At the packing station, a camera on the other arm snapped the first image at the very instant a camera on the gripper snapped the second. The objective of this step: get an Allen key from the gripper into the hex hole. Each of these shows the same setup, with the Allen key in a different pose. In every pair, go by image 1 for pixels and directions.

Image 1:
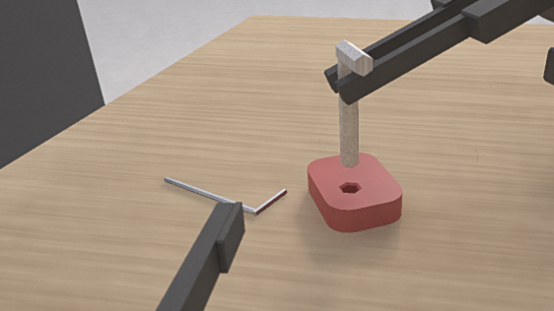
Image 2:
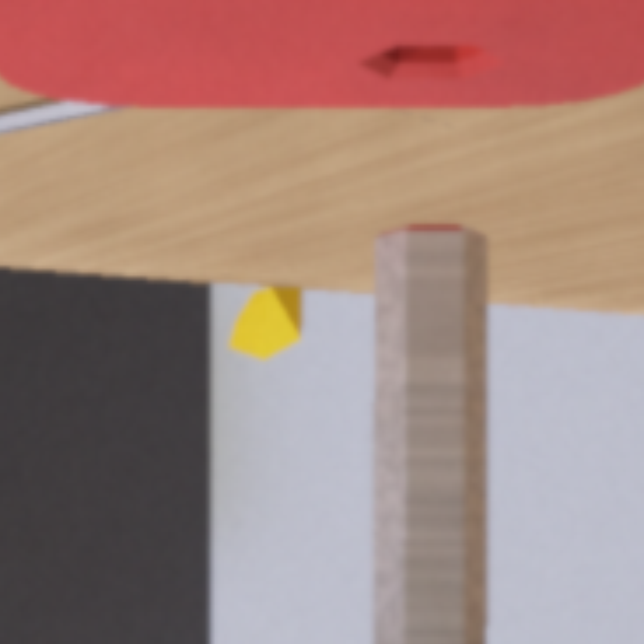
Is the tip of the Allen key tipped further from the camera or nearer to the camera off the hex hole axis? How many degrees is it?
0.0 degrees

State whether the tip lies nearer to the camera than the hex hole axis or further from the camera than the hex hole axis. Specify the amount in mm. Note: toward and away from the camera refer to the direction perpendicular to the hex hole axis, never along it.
0 mm

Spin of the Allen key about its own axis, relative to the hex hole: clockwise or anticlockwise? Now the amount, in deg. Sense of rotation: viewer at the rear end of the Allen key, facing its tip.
0.0 degrees

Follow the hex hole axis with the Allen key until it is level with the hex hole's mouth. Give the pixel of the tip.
(350, 187)

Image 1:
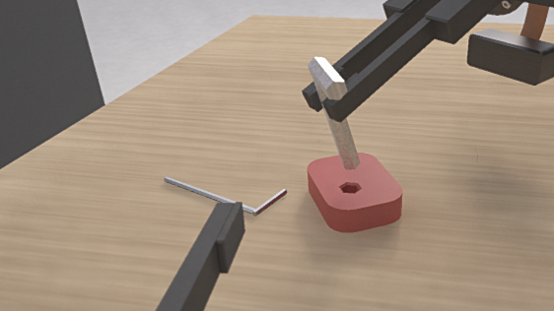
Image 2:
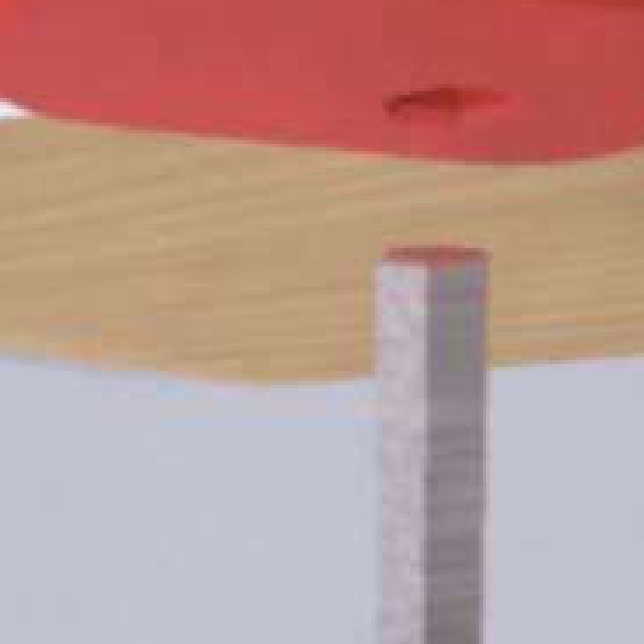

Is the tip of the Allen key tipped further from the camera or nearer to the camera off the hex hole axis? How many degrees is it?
12.9 degrees further

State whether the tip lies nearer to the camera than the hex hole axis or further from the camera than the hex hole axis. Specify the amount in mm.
3 mm further

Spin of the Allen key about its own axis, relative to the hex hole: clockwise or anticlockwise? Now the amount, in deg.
0.9 degrees anticlockwise

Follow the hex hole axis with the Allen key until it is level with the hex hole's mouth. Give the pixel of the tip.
(352, 184)

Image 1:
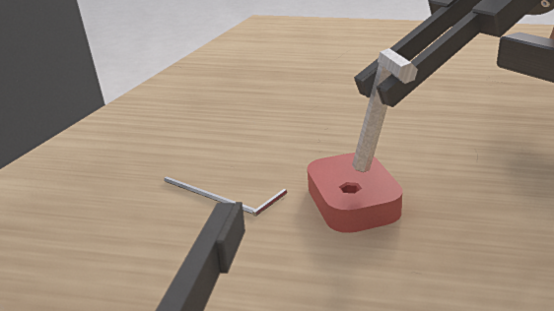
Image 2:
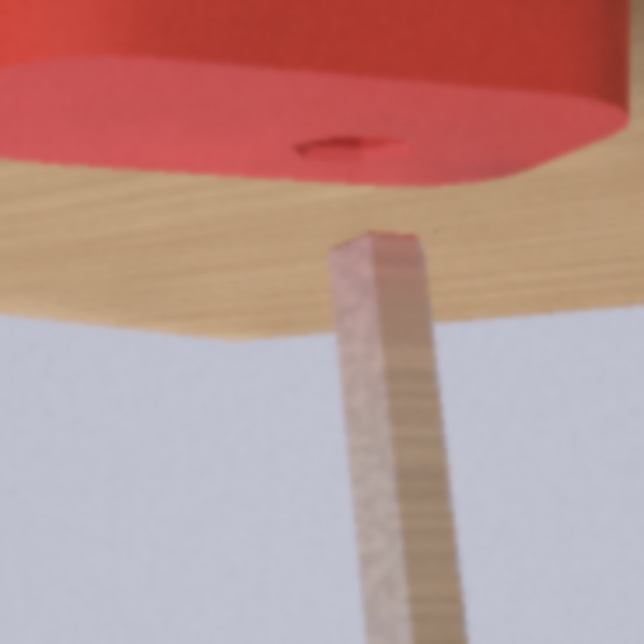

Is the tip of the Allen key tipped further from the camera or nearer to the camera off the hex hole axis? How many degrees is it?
5.6 degrees nearer

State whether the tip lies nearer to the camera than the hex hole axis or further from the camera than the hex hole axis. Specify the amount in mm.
2 mm further

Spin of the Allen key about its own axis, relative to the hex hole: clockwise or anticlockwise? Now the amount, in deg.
1.1 degrees clockwise

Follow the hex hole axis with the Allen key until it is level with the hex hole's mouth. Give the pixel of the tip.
(360, 185)

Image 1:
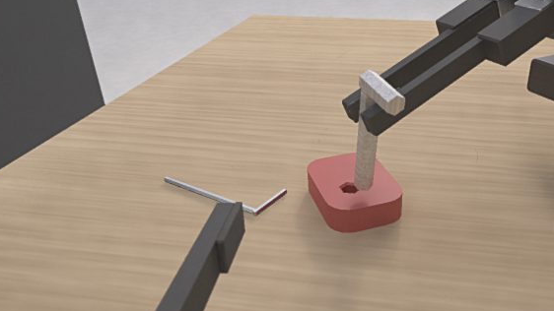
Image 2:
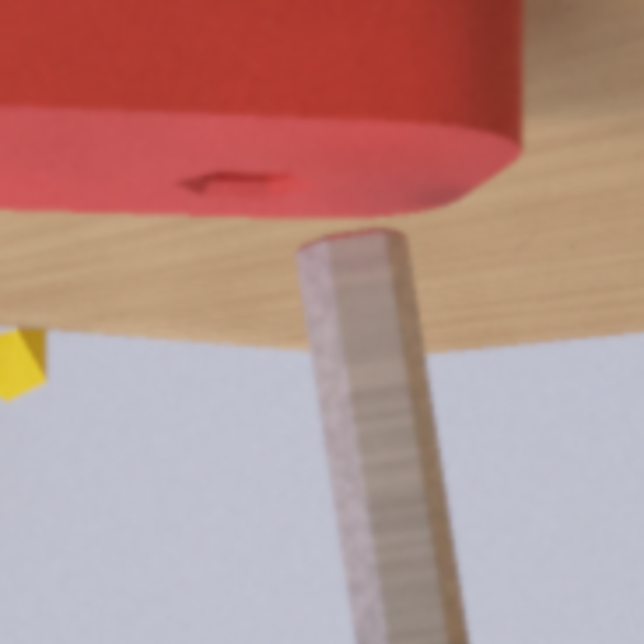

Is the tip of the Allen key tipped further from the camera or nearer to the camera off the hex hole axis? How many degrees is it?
7.8 degrees further

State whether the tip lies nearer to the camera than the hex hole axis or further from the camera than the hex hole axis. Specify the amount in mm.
7 mm nearer

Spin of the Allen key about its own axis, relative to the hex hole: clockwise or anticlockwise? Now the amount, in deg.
7.2 degrees anticlockwise

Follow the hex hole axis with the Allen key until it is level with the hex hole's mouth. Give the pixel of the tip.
(363, 194)

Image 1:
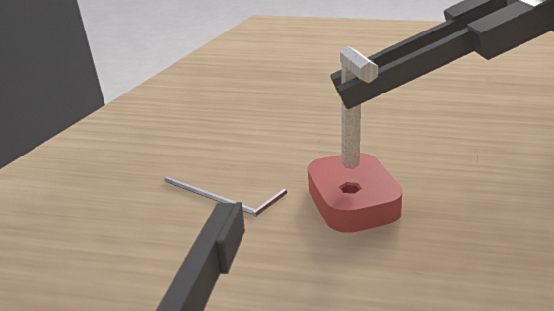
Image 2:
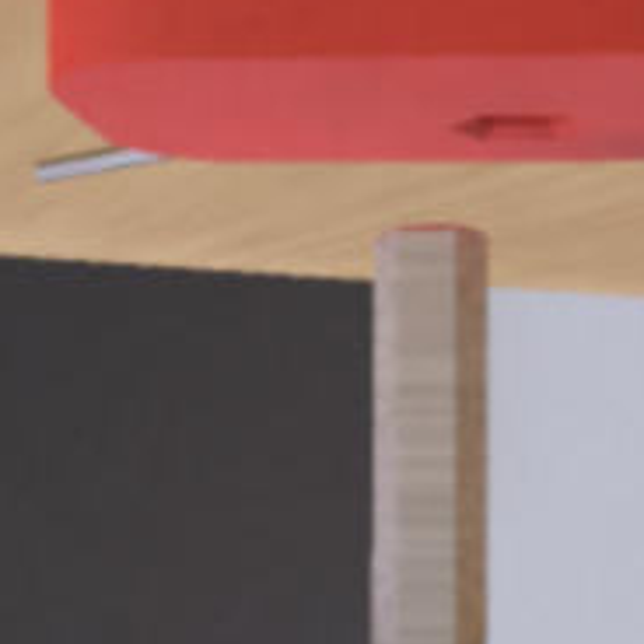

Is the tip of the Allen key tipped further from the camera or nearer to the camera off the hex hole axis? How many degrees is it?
0.8 degrees further

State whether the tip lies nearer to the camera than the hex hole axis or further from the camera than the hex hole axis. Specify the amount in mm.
8 mm further

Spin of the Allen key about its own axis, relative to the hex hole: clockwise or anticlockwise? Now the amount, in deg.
1.7 degrees anticlockwise

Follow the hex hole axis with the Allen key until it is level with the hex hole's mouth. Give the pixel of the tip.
(350, 180)

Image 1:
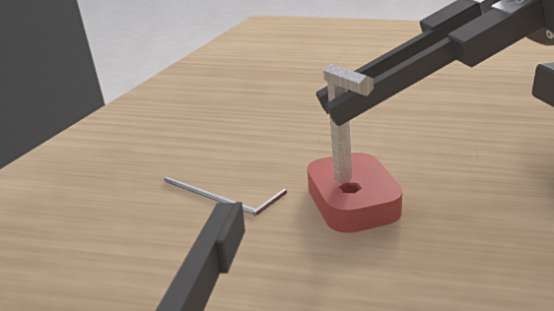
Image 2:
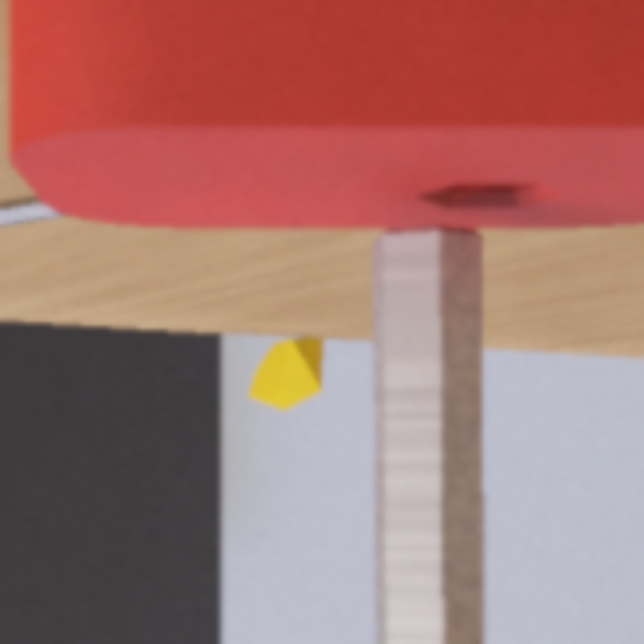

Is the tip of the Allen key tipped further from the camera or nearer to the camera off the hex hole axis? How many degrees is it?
1.1 degrees further

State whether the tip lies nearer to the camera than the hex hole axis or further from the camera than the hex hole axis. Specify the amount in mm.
4 mm further

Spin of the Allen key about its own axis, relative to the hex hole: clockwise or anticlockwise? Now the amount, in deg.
21.9 degrees anticlockwise

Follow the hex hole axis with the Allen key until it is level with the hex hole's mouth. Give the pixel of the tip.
(343, 183)
